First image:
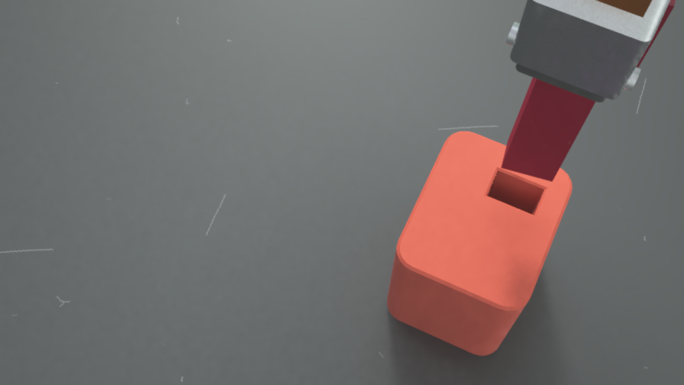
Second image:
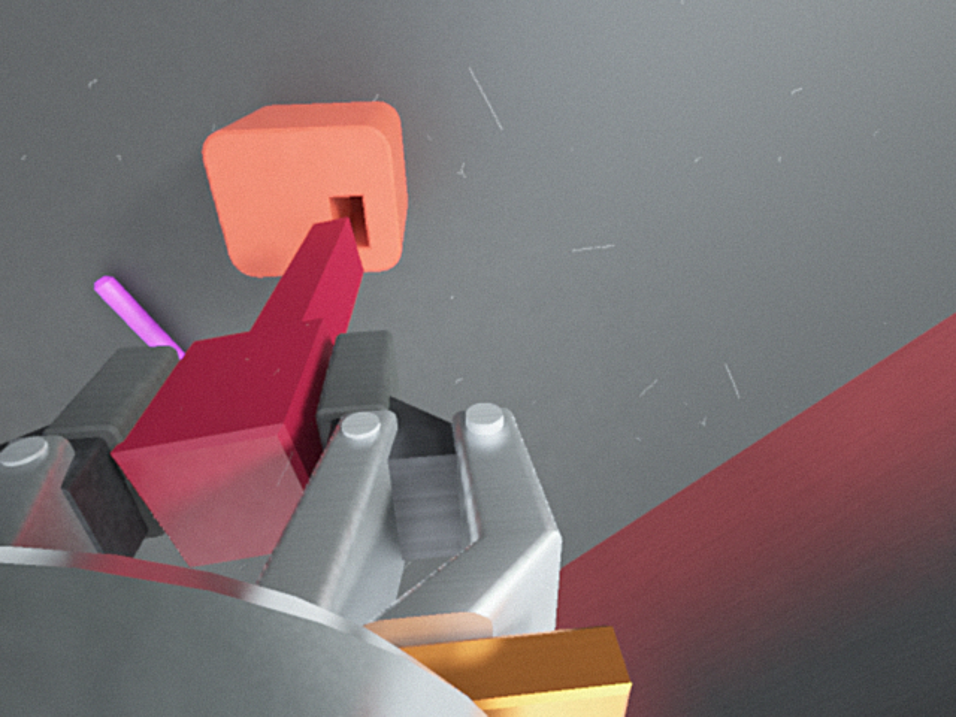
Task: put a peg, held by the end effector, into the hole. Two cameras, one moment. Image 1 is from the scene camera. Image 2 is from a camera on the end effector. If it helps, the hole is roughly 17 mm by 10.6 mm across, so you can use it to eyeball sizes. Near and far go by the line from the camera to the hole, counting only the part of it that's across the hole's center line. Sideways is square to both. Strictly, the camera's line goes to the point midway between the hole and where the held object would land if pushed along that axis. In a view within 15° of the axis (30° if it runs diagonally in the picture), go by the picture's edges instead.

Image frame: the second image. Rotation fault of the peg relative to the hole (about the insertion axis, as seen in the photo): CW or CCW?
CCW
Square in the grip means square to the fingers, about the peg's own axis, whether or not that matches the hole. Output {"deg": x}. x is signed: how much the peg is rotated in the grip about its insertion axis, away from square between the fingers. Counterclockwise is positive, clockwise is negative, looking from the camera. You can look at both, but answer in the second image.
{"deg": 8}
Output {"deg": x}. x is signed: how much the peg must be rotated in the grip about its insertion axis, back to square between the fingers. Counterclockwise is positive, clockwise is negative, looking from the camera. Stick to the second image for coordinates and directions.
{"deg": -8}
